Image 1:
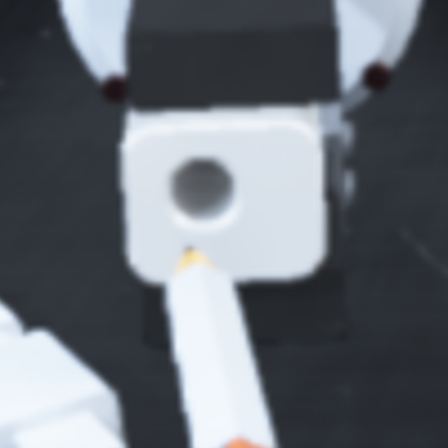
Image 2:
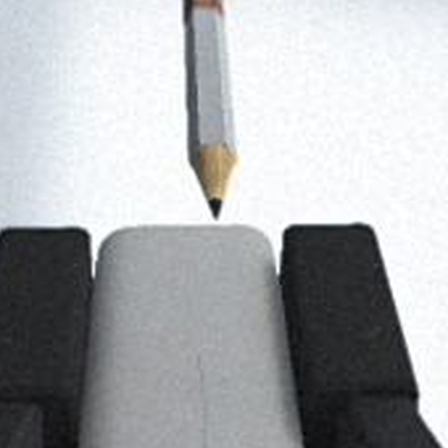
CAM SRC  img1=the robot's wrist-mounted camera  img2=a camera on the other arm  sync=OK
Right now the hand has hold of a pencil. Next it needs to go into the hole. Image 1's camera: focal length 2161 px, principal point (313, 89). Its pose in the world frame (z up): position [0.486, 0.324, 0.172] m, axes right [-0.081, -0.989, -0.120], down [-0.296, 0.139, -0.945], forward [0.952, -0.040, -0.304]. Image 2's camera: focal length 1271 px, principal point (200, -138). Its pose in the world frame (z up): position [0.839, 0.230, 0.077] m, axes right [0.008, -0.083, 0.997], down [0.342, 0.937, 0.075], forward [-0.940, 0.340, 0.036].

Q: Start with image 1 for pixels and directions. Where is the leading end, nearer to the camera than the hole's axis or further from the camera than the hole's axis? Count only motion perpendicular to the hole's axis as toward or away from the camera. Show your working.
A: Image 1: leading end at (189, 249), hole at (203, 194)
Image 2: leading end at (216, 219), hole at (199, 328)
Let g be the gap along the axis, d the offset away from image 1's camera, and s the offset to the right in image 1
s ≈ -1.2 mm
In image 1 it looks 5.9 mm out along the axis: 0.36 g + 0.93 d + 0.01 s = 5.9
In image 2 it looks 13.2 mm out along the axis: 0.6 g - 0.06 d + 0.79 s = 13.2
Solving: g = 23.3 mm, d = -2.7 mm
Answer: nearer
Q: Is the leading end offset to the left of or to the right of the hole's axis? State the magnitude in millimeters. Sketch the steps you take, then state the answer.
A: Leading end at (189, 249), hole at (203, 194)
Gap along the axis ≈ 23.2 mm
Pushed straight in, it lands at (194, 172)
Its miss has a component of 10.0 px to the left
Scale that way ≈ 8.66 px/mm
Offset = 10.0 / 8.66 = 1.2 mm
Answer: 1.2 mm left
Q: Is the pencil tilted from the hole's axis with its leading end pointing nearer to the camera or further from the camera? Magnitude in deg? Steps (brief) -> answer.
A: Leading end at (189, 249)
30 mm back along its center line: (217, 373)
If it were straight, that would be at (181, 374)
The difference has a component of 2.4 px nearer to the camera
At about 9.86 px/mm, that's 2.4 / 9.86 = 0.2 mm
Its back end leans asin(0.2 / 30) = 0° that way
Answer: 0°
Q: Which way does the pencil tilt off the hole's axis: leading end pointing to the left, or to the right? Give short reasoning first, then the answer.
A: Leading end at (189, 249)
30 mm back along its center line: (217, 373)
If it were straight, that would be at (181, 374)
The difference has a component of 35.4 px to the right
At about 10.87 px/mm, that's 35.4 / 10.87 = 3.3 mm
Its back end leans asin(3.3 / 30) = 6° that way, so its leading end points to the left
Answer: left
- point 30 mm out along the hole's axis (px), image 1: (197, 299)
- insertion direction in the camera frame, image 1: [-0.03, -0.31, 0.95]
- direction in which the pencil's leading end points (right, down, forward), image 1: [-0.14, -0.31, 0.94]
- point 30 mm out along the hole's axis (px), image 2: (194, 186)
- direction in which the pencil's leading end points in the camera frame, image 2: [0.03, 0.40, -0.92]
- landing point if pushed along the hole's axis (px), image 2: (223, 334)
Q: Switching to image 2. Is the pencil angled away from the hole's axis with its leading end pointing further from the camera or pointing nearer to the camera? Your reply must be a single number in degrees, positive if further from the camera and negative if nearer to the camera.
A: 6
